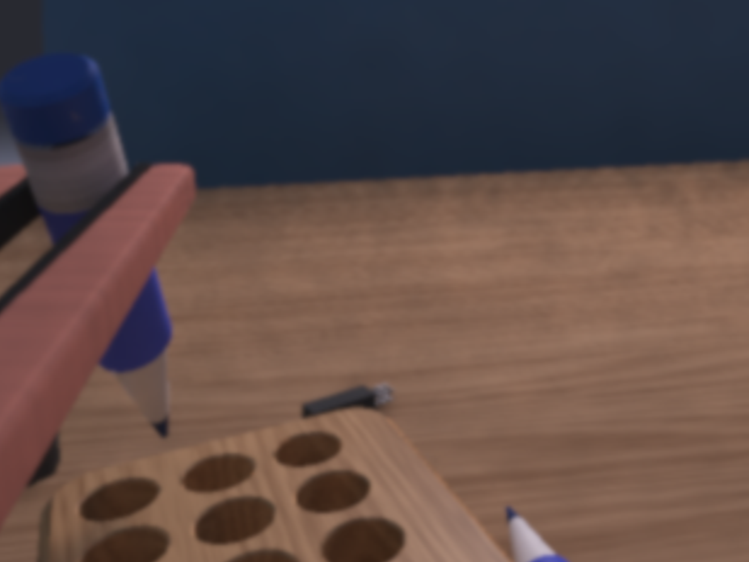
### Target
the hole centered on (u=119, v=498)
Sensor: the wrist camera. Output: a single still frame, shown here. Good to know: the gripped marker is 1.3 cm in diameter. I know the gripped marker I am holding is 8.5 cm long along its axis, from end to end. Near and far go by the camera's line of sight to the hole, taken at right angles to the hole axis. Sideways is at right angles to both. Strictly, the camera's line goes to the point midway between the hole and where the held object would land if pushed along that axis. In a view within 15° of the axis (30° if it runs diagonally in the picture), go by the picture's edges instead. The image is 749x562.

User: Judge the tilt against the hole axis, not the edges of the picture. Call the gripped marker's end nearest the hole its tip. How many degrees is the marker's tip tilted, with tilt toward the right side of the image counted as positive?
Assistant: 10°

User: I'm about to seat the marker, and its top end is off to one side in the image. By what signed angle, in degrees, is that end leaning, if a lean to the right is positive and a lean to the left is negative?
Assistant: -10°

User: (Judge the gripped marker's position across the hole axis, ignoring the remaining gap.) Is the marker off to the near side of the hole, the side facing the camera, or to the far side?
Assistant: far

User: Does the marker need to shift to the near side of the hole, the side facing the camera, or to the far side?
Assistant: near

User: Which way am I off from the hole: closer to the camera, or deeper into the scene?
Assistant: Deeper into the scene.

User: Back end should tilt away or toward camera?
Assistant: away

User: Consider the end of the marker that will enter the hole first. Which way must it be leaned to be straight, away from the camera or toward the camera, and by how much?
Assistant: Toward the camera, 30°

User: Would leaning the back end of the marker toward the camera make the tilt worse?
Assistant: Yes

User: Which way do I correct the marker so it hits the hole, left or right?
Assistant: left

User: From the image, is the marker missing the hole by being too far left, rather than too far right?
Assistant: No

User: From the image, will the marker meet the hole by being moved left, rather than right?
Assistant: Yes
